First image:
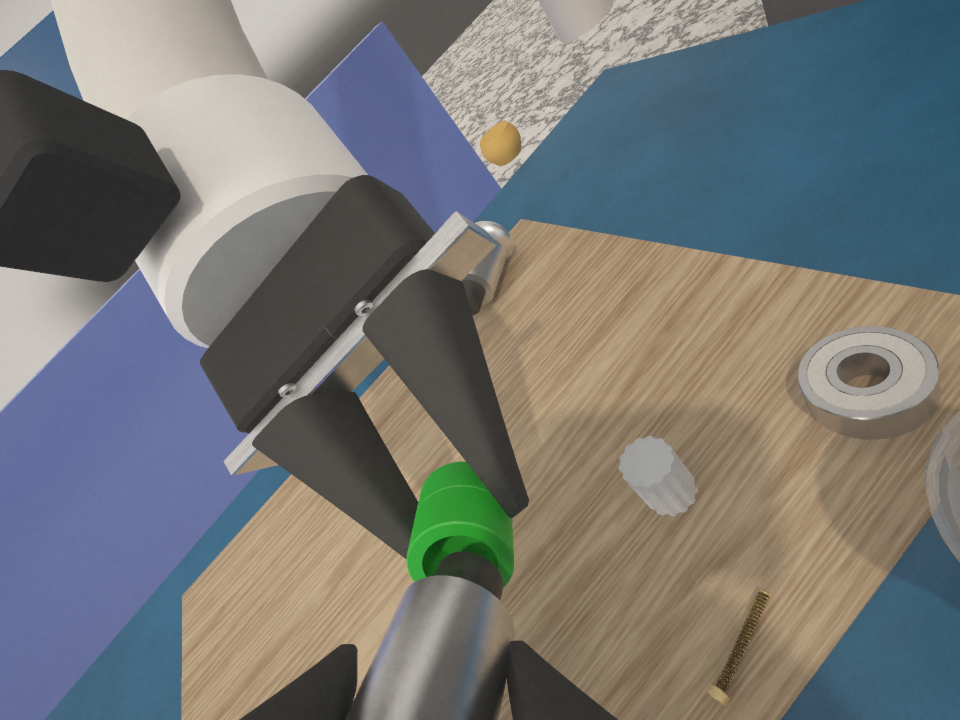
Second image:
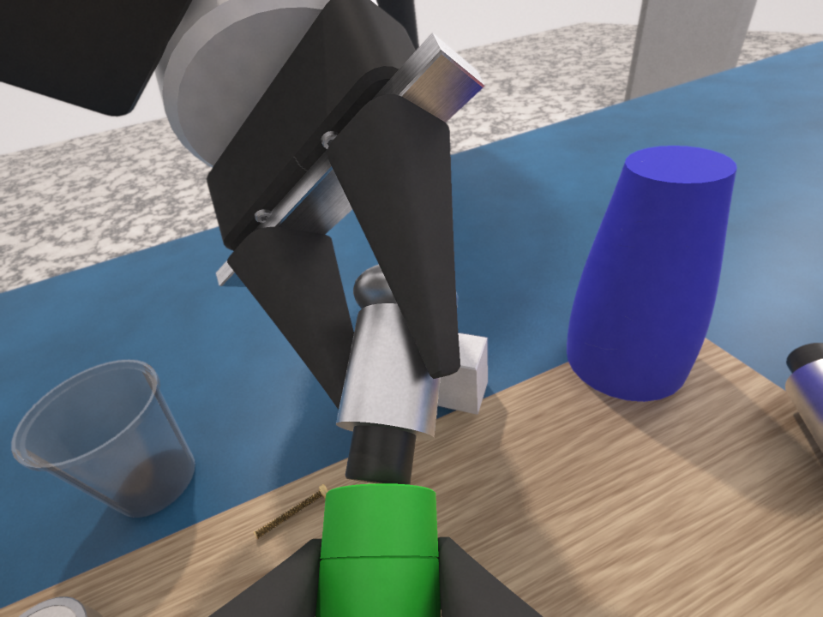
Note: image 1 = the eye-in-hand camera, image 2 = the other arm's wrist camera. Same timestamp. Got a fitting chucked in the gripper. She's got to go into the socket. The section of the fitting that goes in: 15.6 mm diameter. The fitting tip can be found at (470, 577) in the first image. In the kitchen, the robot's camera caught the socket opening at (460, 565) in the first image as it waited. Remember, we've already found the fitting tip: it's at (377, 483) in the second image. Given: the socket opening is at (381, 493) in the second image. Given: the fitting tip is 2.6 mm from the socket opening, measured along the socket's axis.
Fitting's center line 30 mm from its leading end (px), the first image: (427, 710)
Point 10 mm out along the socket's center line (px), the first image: (457, 601)
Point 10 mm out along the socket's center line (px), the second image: (382, 448)
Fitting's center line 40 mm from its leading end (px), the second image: (401, 326)
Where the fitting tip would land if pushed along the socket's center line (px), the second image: (376, 494)
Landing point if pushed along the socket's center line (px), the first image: (470, 568)
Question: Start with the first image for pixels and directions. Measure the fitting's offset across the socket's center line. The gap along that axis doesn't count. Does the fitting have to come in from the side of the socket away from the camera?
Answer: Yes
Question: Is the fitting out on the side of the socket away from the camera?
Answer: Yes
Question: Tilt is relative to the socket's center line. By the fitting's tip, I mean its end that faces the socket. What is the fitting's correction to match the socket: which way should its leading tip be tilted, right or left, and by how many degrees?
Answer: Left, 12 degrees
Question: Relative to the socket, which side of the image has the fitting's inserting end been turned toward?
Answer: Right
